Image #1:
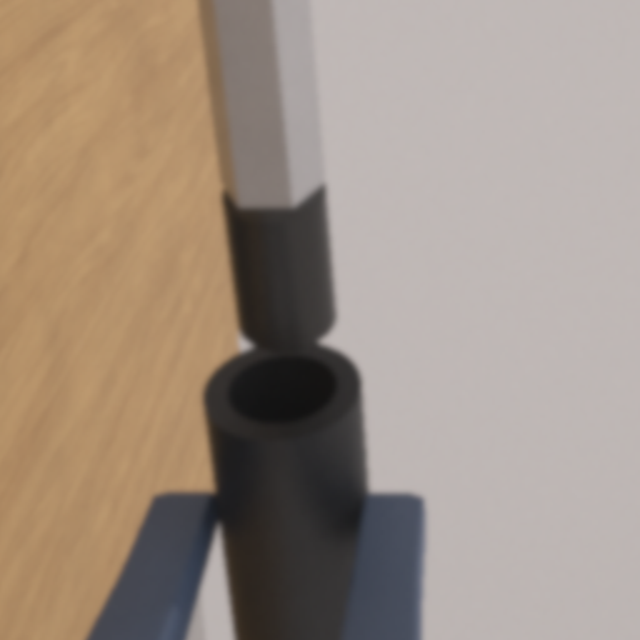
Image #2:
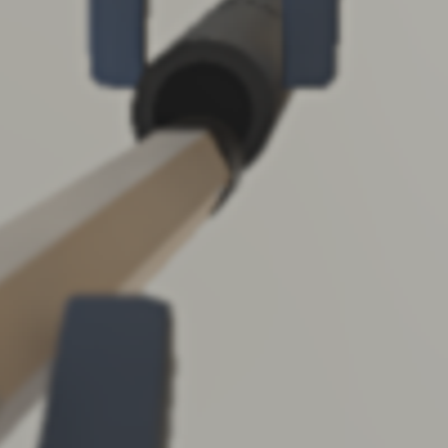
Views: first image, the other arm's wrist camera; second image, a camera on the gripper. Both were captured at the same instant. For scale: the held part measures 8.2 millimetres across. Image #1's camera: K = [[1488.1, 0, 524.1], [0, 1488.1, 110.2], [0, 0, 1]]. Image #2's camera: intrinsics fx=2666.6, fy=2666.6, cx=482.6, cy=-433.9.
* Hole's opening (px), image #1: (282, 388)
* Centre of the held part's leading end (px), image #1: (288, 328)
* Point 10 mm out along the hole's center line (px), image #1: (272, 286)
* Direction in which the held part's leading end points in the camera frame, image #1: [0.00, 0.86, 0.52]
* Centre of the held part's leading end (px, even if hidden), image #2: (198, 162)
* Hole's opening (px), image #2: (202, 112)
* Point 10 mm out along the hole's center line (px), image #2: (192, 125)
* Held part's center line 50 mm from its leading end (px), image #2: (131, 217)
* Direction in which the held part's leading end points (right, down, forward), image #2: [-0.01, 0.15, 0.99]
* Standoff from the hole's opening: 3.0 mm
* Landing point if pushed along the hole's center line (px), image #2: (201, 158)
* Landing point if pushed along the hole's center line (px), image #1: (291, 357)
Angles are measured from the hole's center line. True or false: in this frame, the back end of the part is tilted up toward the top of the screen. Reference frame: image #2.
True
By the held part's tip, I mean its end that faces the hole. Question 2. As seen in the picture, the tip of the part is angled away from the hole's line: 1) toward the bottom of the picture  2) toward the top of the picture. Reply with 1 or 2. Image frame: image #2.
1
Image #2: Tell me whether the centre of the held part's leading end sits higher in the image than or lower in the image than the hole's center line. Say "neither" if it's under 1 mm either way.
Lower
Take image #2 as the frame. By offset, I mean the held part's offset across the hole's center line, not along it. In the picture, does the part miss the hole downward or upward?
It misses downward in the picture.
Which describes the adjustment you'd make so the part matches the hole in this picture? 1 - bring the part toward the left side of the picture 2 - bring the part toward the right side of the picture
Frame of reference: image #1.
1
